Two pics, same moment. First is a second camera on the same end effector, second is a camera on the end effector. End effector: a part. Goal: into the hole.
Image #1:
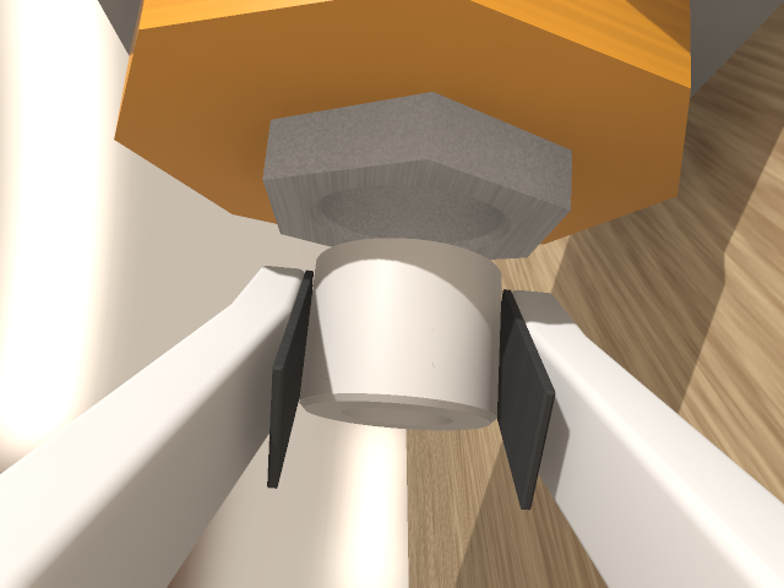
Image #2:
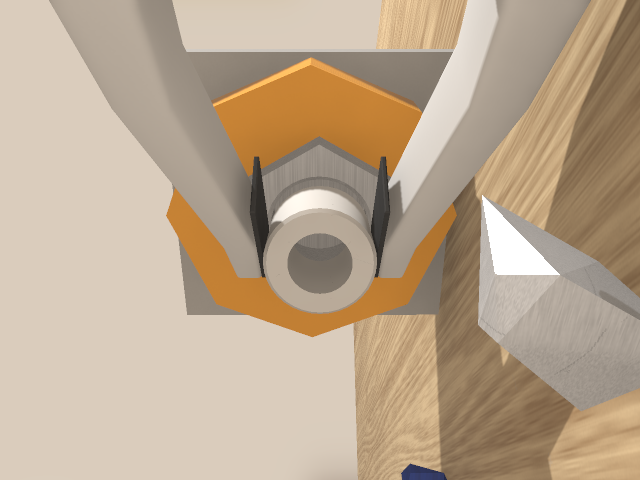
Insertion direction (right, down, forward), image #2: [0.00, -0.42, 0.91]

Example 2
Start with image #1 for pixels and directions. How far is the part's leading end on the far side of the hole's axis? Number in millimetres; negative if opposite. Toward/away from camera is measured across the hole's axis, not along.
-1.8

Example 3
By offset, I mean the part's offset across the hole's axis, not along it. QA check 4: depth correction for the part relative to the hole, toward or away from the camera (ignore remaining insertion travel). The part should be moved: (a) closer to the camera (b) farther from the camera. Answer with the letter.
b
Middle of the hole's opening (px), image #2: (319, 226)
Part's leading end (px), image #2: (320, 234)
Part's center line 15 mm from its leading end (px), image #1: (402, 343)
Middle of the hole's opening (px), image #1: (410, 223)
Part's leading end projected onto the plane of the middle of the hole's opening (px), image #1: (412, 220)
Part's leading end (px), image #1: (408, 273)

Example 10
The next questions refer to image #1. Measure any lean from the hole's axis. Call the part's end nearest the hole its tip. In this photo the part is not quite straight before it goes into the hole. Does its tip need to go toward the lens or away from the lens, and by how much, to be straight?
Toward the lens, 5°
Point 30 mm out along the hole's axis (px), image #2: (319, 260)
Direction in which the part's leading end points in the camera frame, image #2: [0.00, -0.34, 0.94]

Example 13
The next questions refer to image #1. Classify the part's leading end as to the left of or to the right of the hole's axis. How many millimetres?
0.4 mm right
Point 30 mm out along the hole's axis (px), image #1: (399, 362)
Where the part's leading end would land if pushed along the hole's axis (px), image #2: (319, 222)

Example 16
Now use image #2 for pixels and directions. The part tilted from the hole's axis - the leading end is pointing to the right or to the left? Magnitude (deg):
0°
